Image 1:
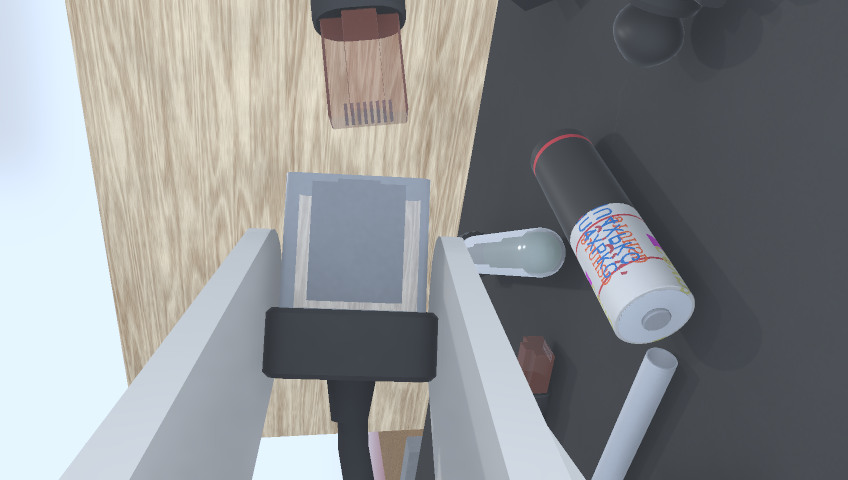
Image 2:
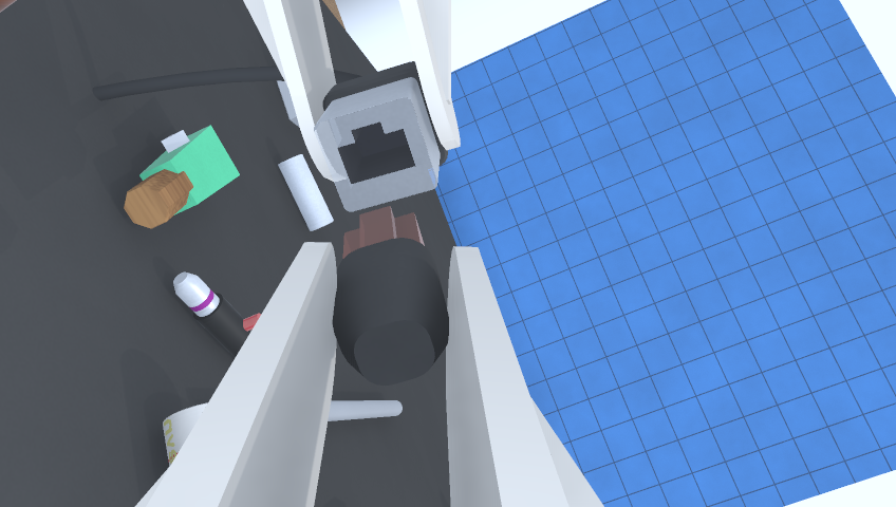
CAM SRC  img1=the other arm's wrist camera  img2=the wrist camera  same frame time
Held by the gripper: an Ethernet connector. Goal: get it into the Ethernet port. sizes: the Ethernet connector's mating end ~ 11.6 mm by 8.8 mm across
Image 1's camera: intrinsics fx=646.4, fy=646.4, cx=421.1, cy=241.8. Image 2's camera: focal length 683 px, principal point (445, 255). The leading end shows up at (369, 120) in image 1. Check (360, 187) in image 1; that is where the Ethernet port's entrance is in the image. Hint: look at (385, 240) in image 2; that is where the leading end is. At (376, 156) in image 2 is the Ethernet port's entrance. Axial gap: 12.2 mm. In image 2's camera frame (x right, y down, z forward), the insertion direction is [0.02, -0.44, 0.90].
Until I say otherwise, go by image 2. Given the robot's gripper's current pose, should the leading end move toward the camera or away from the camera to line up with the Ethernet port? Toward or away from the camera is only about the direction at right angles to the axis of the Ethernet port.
toward
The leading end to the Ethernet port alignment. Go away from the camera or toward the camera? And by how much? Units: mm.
toward, 9 mm
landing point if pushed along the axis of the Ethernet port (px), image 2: (392, 211)
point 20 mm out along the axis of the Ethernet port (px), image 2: (361, 200)
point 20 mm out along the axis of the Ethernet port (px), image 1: (366, 42)
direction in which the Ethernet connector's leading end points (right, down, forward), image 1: [0.10, 0.99, -0.10]
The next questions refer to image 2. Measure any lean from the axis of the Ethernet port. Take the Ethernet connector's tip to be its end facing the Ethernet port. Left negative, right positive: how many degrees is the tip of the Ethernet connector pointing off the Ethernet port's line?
-7°
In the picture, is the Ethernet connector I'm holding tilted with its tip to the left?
Yes
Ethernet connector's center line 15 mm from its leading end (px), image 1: (360, 24)
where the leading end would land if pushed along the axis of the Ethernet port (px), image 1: (365, 200)
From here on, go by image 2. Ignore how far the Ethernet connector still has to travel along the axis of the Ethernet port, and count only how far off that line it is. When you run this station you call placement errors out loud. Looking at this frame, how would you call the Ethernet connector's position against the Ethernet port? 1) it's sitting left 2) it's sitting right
2
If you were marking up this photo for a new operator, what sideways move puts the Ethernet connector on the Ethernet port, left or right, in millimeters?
Left, 5 mm
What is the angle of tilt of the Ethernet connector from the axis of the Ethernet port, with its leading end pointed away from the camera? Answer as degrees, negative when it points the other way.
4
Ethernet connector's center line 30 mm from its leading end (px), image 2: (393, 335)
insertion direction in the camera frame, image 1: [-0.04, 0.99, -0.10]
